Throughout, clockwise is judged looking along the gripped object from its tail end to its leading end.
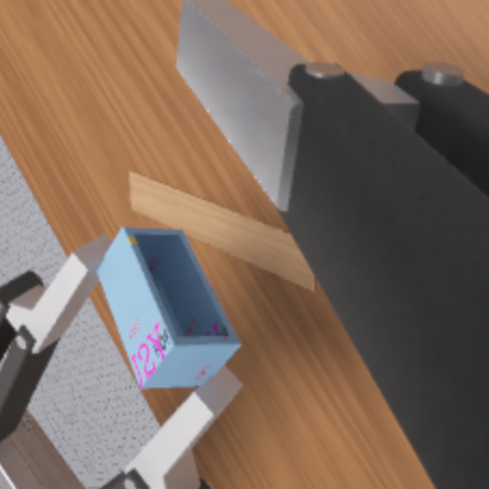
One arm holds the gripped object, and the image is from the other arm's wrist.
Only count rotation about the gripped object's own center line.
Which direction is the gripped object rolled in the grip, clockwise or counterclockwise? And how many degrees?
counterclockwise, 28°
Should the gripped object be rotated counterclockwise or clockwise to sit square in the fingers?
clockwise
